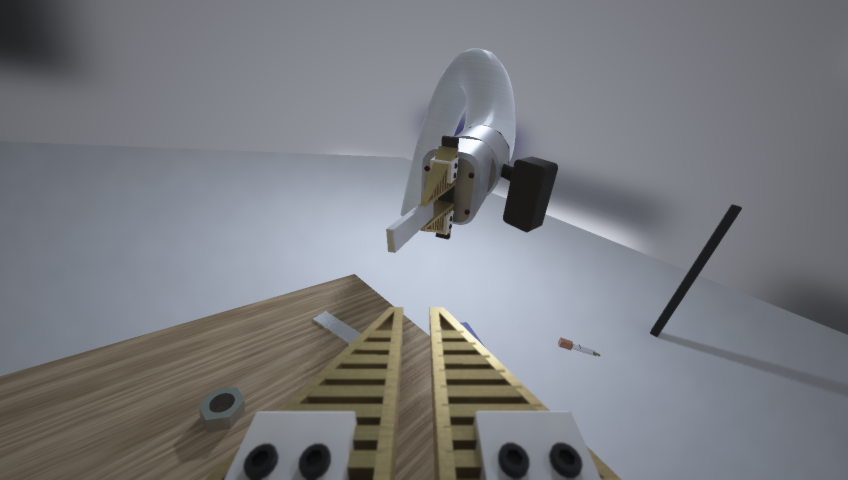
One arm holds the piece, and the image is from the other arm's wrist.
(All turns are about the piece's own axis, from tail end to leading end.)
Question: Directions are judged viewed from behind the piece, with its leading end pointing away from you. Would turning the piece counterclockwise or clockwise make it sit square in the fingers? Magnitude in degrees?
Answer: counterclockwise, 6.5 degrees
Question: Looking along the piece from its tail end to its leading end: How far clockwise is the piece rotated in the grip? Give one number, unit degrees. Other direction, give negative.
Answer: 6.5
